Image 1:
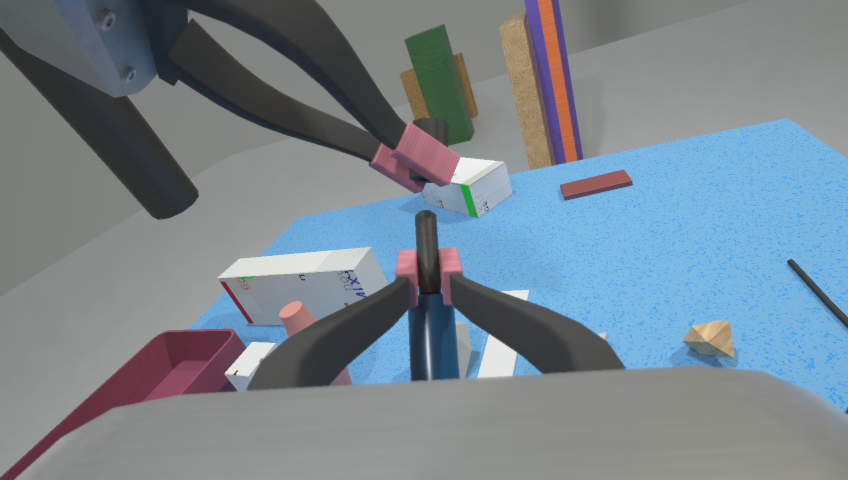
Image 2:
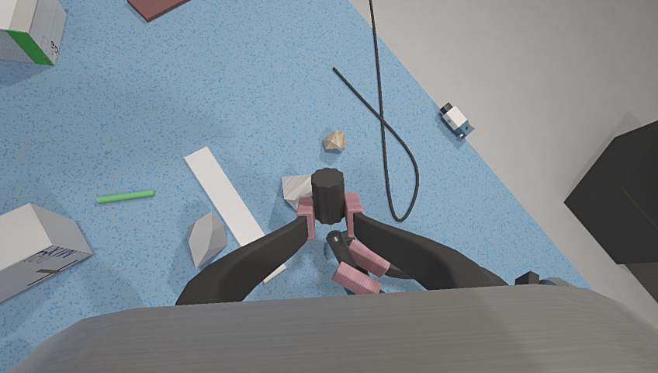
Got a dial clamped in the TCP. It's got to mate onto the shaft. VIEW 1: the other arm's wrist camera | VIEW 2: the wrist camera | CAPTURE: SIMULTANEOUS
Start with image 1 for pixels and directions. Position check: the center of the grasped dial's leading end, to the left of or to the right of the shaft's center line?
Right
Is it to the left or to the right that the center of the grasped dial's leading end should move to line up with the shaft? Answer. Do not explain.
Left
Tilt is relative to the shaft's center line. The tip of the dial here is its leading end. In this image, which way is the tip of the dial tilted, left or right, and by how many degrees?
Left, 6 degrees
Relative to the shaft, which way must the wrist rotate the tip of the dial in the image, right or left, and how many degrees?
Right, 6 degrees
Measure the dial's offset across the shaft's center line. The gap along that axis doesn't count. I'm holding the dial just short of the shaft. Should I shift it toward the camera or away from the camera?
I should shift it away from the camera.
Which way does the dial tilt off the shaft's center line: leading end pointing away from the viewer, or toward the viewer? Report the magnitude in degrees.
16° away
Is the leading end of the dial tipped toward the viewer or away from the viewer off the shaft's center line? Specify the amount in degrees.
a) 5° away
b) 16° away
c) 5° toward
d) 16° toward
b
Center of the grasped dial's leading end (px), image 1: [427, 179]
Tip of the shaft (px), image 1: [425, 212]
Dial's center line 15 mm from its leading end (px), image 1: [429, 139]
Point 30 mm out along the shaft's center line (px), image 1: [421, 142]
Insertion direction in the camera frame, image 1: [0.05, 0.94, -0.34]
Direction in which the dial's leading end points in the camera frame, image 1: [-0.05, 1.00, -0.06]
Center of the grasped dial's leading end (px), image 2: [329, 214]
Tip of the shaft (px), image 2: [332, 234]
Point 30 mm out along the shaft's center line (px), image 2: [308, 186]
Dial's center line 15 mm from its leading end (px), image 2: [328, 188]
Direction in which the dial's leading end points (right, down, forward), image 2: [0.05, 0.78, 0.62]
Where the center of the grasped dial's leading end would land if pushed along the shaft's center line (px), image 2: [338, 232]
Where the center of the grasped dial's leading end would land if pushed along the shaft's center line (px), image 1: [429, 209]
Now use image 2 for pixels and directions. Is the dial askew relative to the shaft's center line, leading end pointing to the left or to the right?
Left
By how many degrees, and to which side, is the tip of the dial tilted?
16° to the left
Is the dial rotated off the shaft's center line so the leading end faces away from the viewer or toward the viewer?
Away
